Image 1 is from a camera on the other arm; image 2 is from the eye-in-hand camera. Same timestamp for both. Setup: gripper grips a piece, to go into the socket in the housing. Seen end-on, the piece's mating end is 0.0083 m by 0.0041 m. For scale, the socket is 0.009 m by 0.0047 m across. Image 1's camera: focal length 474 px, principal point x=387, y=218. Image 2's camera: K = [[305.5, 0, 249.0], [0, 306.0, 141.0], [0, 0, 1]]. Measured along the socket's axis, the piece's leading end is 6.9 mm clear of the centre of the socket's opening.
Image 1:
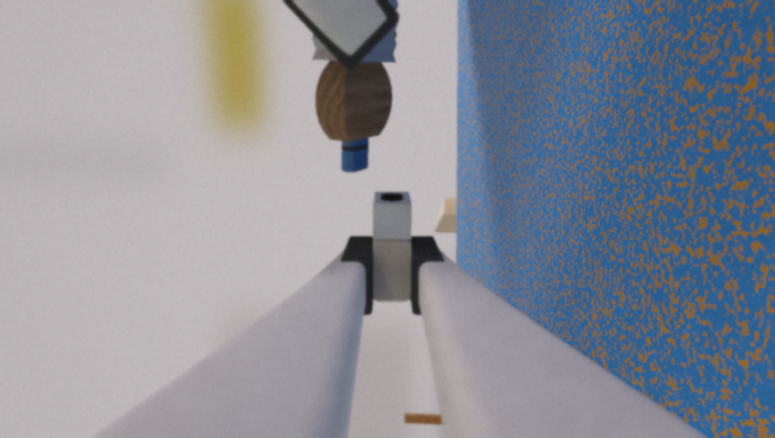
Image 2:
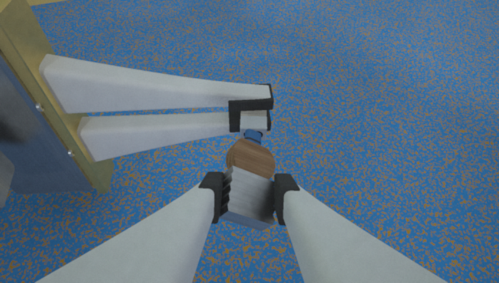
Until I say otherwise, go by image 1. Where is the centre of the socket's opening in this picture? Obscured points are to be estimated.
x=391, y=196

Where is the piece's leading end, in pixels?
x=355, y=169

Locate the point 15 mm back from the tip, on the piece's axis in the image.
x=356, y=105

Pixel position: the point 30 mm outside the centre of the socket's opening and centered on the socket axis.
x=392, y=69

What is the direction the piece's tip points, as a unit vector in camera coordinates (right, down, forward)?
[-0.04, 0.95, 0.31]

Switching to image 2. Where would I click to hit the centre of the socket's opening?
x=253, y=134

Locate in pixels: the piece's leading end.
x=253, y=133

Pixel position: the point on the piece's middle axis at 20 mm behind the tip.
x=250, y=168

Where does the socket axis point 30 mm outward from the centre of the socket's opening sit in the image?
x=252, y=185

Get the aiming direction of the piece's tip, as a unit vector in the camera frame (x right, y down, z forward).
[0.07, -0.78, 0.62]

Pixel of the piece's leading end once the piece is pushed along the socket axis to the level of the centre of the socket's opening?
x=253, y=122

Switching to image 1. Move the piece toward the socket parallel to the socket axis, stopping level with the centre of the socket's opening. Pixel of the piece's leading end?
x=355, y=197

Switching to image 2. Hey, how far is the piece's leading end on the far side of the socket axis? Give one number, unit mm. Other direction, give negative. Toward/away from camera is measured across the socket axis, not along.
-9.0

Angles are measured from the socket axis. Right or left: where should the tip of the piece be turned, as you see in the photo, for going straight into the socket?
left

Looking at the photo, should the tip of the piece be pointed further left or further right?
It should be pointed further left.

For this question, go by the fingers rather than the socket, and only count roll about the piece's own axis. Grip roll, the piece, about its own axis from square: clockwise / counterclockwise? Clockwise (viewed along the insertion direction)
clockwise

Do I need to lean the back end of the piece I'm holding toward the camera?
Yes.

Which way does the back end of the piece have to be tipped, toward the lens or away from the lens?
Toward the lens

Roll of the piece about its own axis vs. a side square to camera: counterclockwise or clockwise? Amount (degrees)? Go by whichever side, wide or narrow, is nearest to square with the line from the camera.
28° clockwise

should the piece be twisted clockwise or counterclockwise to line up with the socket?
counterclockwise

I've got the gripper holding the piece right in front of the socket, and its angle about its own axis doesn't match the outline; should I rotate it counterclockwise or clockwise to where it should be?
Rotate it 30° counterclockwise.

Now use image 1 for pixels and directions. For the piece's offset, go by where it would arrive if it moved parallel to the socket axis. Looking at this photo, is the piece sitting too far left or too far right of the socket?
It's sitting too far left.

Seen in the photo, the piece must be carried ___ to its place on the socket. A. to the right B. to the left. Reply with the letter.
A
